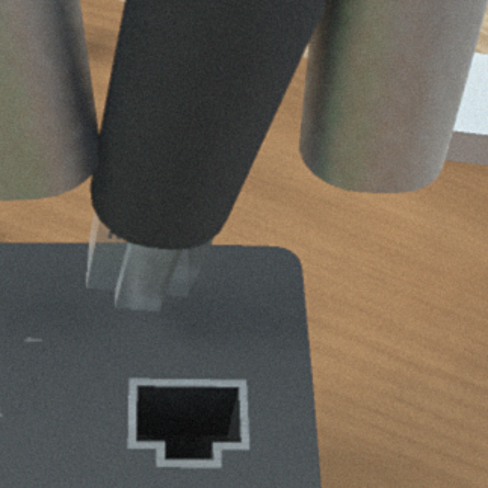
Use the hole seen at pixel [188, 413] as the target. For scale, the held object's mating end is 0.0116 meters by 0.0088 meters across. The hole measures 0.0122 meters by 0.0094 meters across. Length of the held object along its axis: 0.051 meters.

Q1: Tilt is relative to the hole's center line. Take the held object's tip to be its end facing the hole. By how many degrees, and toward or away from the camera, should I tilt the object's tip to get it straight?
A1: 5 degrees, toward the camera.
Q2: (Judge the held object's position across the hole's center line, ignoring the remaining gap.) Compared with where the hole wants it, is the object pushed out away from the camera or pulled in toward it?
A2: Pushed out
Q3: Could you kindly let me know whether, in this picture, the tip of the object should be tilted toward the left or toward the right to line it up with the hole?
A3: The tip should be tilted toward the right.
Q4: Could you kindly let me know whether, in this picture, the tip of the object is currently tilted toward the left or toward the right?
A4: The tip is tilted toward the left.
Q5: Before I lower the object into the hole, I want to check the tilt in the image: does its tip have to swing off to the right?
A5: Yes
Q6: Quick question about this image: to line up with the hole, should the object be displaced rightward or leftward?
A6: It should be displaced rightward.
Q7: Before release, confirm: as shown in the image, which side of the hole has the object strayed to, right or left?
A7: Left
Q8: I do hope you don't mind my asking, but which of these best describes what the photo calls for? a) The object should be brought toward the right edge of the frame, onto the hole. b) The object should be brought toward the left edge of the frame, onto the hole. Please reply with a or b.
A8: a
